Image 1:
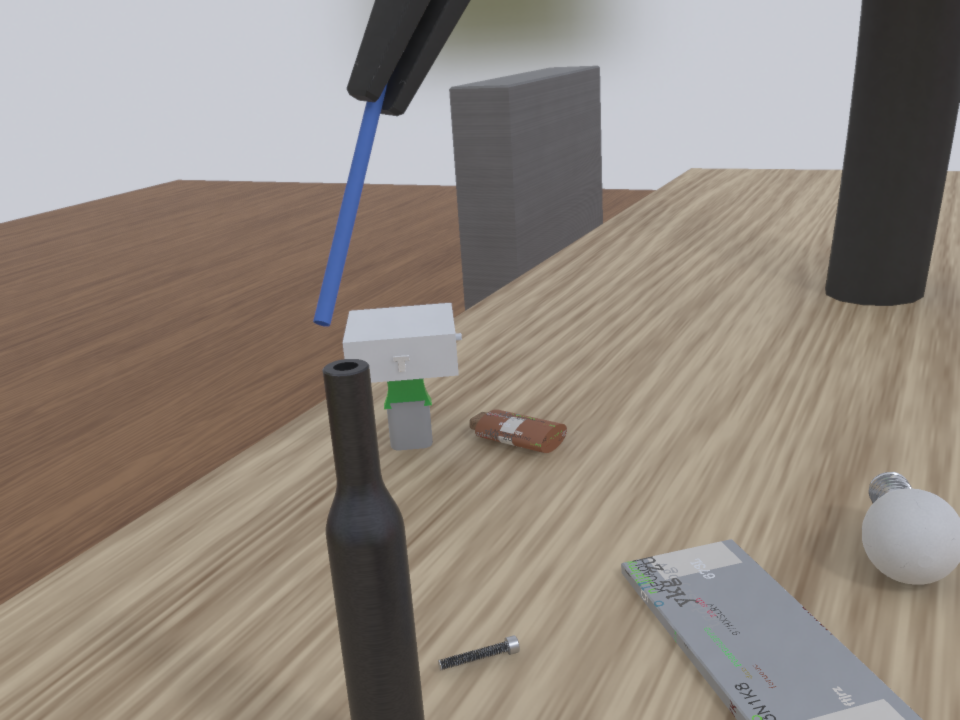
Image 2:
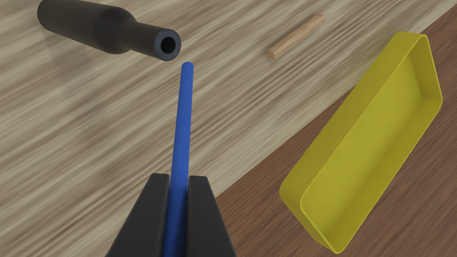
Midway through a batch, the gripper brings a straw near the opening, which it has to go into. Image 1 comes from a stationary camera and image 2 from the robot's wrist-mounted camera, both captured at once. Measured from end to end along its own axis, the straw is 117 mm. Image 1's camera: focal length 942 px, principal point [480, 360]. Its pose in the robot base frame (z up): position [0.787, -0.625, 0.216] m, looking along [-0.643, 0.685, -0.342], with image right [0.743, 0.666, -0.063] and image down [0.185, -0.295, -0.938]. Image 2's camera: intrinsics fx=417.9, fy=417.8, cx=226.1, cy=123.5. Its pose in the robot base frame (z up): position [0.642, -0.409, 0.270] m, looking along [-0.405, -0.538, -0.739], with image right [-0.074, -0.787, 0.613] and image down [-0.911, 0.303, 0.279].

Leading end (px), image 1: [321, 323]
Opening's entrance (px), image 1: [345, 366]
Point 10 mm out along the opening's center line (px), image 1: [341, 329]
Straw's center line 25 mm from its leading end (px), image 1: [343, 234]
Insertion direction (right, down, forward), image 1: [0.06, 0.94, 0.34]
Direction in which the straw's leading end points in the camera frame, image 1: [-0.18, 0.95, -0.27]
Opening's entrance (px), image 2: [168, 45]
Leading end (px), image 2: [187, 67]
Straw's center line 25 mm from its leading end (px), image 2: [184, 105]
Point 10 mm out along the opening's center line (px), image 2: [182, 49]
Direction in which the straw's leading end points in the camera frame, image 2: [-0.04, -0.59, 0.81]
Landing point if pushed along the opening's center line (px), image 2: [172, 62]
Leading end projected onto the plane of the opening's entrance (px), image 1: [326, 362]
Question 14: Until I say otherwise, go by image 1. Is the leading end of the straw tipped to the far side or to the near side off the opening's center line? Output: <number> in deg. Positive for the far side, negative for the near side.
-34
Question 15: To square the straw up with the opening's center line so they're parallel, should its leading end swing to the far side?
Yes
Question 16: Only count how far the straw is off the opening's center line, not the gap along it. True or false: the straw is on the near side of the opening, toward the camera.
False
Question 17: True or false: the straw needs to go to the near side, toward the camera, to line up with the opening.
True
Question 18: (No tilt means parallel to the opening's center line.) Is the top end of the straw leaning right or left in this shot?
Right.
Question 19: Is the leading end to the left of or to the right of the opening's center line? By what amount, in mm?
4.7 mm left
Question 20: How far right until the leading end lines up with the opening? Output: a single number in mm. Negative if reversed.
4.7
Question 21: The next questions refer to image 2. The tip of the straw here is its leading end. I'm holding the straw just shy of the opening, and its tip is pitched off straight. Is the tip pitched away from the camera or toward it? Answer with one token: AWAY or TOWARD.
AWAY
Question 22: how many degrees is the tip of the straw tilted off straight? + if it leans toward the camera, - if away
-28°
